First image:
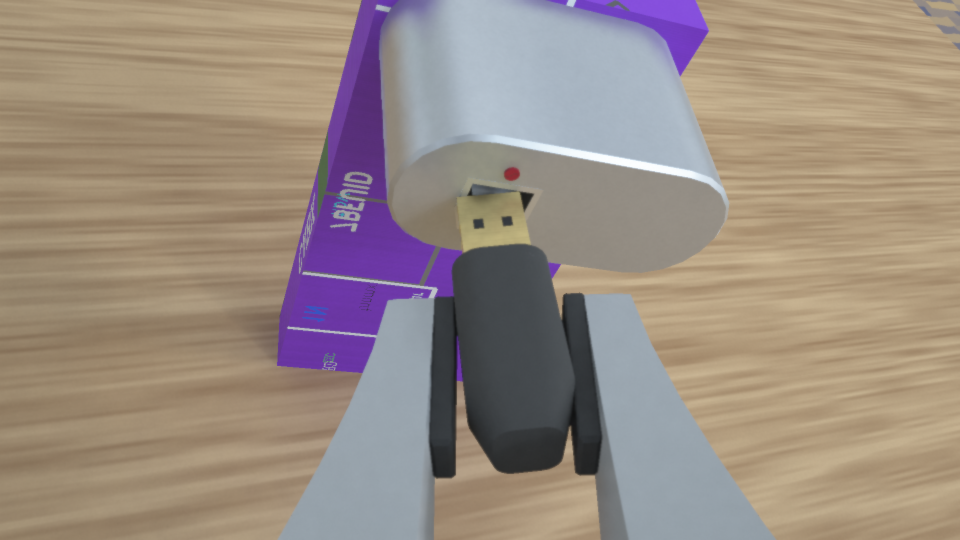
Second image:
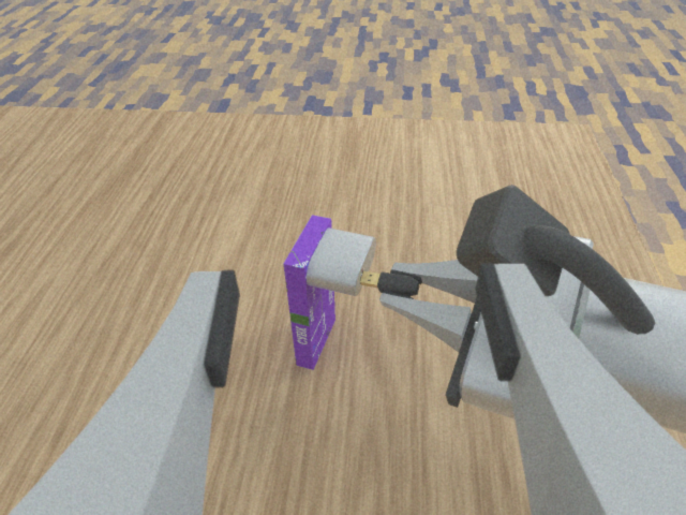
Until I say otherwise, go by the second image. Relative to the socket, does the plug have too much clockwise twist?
No.

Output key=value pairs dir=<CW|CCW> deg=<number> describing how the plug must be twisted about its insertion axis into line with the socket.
dir=CW deg=20

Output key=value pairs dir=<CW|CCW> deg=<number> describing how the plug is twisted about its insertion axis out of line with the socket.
dir=CCW deg=20

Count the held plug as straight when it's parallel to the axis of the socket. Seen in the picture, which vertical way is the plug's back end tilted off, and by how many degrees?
Up, 3°

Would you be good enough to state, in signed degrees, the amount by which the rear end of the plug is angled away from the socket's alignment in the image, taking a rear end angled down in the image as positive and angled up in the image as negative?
-3°

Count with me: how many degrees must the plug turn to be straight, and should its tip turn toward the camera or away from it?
7 degrees, toward the camera.

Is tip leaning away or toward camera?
away

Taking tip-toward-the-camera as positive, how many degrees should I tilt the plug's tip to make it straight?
7 degrees

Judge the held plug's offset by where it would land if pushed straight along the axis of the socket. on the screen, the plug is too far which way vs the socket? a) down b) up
a

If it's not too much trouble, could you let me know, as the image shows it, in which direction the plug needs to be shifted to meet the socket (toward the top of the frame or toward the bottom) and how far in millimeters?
Toward the top of the frame, 1 mm
